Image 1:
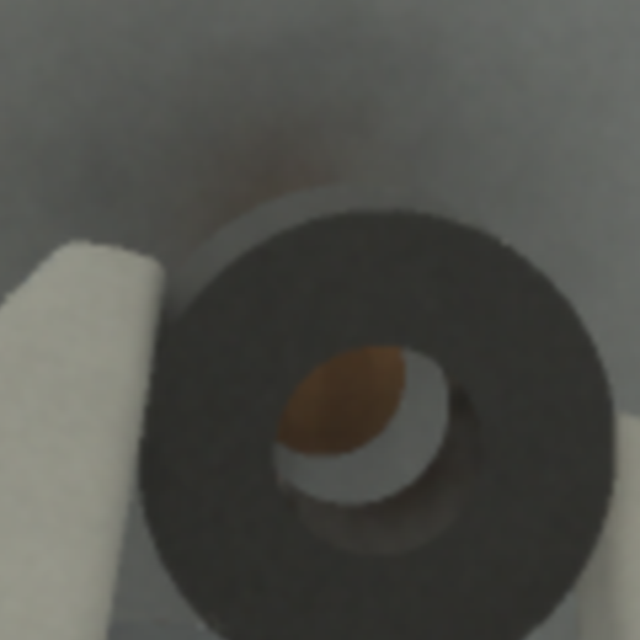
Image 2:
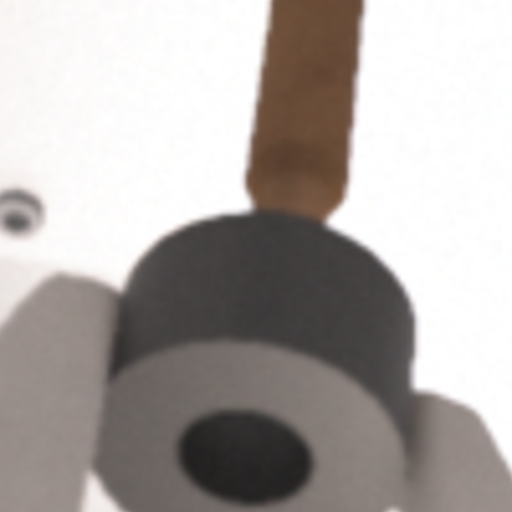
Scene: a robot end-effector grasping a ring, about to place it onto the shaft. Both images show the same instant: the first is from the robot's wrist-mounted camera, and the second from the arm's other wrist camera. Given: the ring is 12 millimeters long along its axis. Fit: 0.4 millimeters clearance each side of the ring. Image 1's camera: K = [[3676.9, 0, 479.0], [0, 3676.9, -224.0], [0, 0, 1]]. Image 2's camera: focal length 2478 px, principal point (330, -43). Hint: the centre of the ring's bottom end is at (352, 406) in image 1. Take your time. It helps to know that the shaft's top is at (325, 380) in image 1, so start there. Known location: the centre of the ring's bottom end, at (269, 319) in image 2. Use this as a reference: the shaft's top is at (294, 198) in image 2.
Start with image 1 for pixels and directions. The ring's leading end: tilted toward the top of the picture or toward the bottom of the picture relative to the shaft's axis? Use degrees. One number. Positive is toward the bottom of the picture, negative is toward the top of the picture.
+1
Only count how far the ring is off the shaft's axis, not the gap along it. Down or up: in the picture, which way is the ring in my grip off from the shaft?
up
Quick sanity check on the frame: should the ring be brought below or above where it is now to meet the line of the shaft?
Below
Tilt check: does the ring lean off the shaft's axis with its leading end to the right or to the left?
left
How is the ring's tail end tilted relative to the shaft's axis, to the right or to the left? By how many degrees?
right, 2°
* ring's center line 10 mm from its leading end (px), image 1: (374, 443)
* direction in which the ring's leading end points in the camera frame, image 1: [-0.12, 0.02, 0.99]
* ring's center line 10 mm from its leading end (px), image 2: (249, 434)
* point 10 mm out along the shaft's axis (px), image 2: (282, 298)
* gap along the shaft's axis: 11.3 mm
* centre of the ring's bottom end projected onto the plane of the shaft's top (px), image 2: (284, 205)
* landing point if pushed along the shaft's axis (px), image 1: (340, 366)
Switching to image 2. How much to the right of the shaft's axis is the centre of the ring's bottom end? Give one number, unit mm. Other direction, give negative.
-0.6
